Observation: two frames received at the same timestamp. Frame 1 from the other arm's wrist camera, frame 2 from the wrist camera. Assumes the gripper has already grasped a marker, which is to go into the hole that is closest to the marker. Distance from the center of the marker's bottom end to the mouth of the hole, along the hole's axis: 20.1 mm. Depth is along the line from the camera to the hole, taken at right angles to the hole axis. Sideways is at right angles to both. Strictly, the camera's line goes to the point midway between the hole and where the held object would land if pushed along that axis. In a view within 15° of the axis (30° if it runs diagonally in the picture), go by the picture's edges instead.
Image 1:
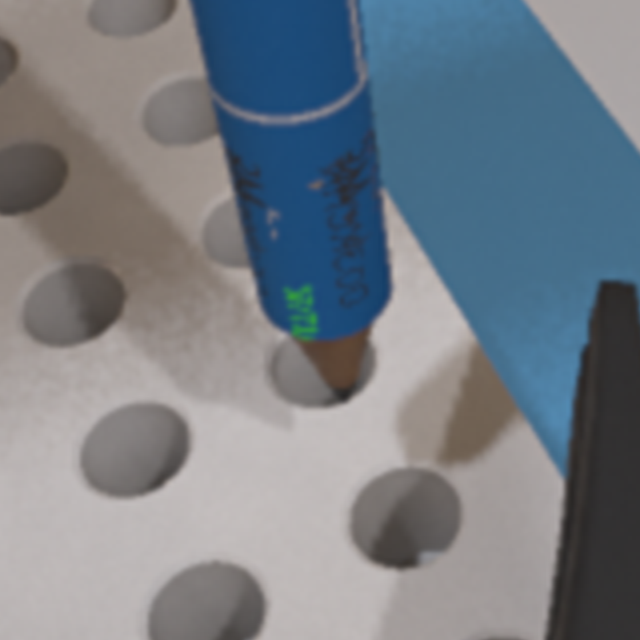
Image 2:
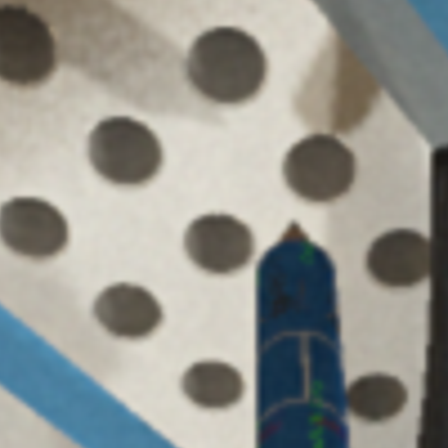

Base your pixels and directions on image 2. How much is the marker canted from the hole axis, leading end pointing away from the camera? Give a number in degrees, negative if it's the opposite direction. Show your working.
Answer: If it were straight, the marker would be seen about 35° from end-on
It's seen about 27° from end-on
Its tail end leans 35 - 27 = 8° closer to the camera, so its leading end points farther from the camera
Final answer: +8
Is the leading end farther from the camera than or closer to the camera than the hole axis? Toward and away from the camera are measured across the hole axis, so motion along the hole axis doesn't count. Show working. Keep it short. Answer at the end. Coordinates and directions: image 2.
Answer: Image 2: leading end at (293, 224), hole at (319, 171)
Image 1: leading end at (345, 399), hole at (404, 513)
Let g be the gap along the axis, d the offset away from image 2's camera, and s the offset to the right in image 2
s ≈ -4.5 mm
In image 2 it looks 8.4 mm out along the axis: 0.54 g + 0.84 d + 0.01 s = 8.4
In image 1 it looks 13.7 mm out along the axis: 0.47 g - 0.76 d - 0.45 s = 13.7
Solving: g = 20.2 mm, d = -2.9 mm
Final answer: Closer
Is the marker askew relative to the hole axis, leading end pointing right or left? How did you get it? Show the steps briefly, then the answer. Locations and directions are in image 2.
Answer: Leading end at (293, 224)
50 mm back along its center line: (300, 392)
If it were straight, that would be at (289, 428)
The difference has a component of 11.0 px right
At about 6.85 px/mm, that's 11.0 / 6.85 = 1.6 mm
Its tail end leans asin(1.6 / 50) = 2° that way, so its leading end points left
Final answer: Left
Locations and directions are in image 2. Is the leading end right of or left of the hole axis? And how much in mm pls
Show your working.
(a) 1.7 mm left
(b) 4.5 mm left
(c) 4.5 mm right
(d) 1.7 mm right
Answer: Leading end at (293, 224), hole at (319, 171)
Gap along the axis ≈ 20.1 mm
Pushed straight in, it lands at (294, 156)
Its miss has a component of 25.0 px left
Scale that way ≈ 5.53 px/mm
Offset = 25.0 / 5.53 = 4.5 mm
Final answer: b
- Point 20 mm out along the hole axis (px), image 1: (378, 429)
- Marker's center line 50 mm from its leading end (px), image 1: (277, 11)
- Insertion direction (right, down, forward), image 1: [0.02, 0.54, 0.84]
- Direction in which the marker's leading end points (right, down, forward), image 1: [-0.03, 0.64, 0.77]
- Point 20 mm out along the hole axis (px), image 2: (319, 238)
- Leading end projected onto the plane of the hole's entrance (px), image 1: (374, 486)
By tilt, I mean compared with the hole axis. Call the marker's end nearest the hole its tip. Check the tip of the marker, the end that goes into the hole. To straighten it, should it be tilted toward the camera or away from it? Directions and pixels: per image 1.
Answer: Away from it
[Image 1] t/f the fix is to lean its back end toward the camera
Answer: true
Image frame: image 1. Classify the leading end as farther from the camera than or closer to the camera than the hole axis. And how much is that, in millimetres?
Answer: Farther, 4.8 mm
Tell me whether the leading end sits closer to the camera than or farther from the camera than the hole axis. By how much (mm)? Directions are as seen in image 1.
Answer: Farther, 4.8 mm
